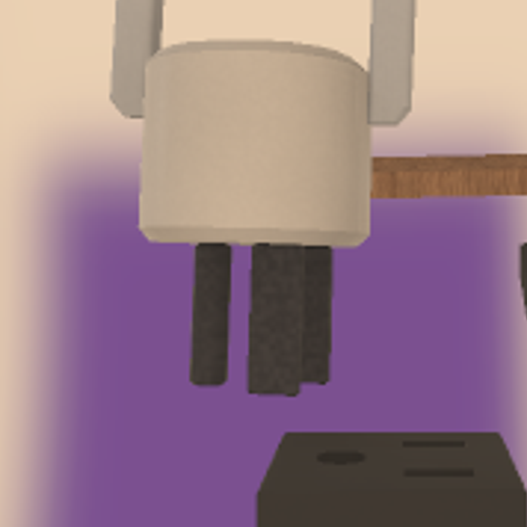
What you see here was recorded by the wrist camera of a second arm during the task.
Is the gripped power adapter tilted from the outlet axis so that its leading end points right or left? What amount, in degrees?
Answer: 1° left
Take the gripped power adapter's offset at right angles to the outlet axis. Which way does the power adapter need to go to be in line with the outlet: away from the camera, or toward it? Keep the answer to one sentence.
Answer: It needs to go toward the camera.
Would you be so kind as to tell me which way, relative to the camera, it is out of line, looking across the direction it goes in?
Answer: Away from the camera
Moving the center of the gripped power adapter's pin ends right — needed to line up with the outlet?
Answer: yes
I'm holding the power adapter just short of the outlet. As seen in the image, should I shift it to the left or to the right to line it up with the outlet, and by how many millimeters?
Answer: To the right, 17 mm
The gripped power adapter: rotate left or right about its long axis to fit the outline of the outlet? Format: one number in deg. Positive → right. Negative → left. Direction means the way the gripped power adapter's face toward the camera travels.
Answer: 13
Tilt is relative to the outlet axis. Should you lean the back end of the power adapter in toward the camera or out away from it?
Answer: toward
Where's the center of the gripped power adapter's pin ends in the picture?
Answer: (251,386)
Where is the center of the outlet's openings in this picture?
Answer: (392,457)
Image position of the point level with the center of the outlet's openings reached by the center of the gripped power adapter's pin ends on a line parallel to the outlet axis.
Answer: (251,433)
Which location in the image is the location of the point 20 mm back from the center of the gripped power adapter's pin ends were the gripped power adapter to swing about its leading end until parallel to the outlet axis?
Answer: (252,228)
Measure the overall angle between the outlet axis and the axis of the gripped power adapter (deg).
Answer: 4
